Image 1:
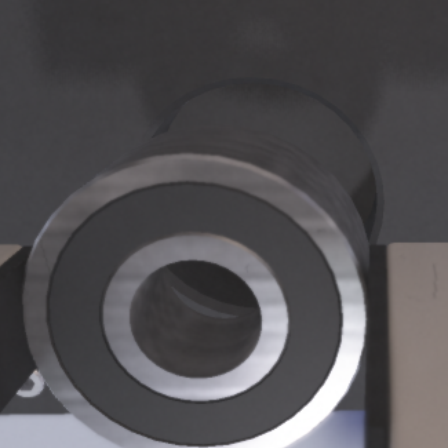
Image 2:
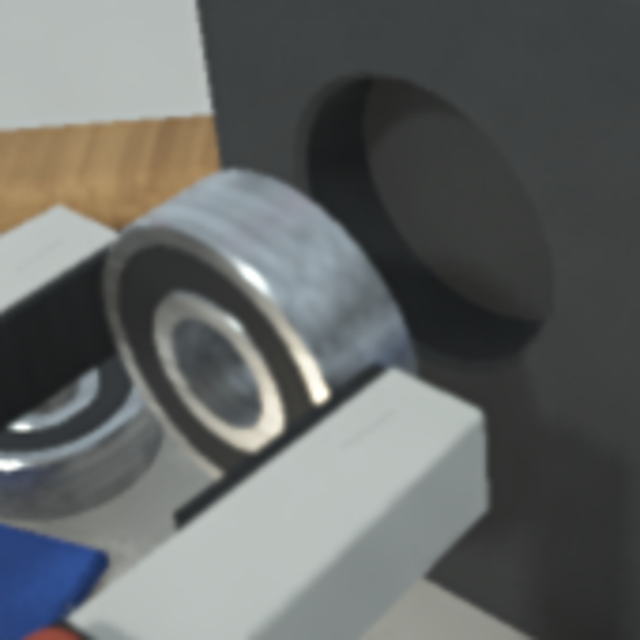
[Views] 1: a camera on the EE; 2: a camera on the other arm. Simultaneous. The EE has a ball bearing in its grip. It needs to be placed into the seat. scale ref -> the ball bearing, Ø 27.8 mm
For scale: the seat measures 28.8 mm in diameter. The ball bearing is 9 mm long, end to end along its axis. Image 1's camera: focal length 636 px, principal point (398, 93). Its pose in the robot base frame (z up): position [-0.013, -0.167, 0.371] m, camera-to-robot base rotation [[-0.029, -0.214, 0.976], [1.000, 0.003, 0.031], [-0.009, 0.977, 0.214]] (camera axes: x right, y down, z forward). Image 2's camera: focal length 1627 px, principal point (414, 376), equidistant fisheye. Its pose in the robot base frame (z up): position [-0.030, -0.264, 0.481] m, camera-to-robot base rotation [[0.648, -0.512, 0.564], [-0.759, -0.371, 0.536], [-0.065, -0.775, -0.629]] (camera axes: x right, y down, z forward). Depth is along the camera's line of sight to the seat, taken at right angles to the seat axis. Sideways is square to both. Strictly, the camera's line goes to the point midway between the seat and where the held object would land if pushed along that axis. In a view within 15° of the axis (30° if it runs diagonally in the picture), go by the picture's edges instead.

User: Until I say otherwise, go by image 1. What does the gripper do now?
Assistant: It's lined up and straight, so slide it straight in.
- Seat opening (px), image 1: (256, 202)
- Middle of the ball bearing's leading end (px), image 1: (222, 267)
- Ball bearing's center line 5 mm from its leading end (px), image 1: (208, 295)
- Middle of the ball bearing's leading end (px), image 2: (292, 319)
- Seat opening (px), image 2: (417, 228)
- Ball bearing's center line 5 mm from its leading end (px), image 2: (250, 349)
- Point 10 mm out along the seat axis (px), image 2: (341, 282)
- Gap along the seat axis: 16 mm
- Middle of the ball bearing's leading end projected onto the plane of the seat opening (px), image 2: (418, 229)
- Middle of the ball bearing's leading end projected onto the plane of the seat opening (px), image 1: (255, 202)
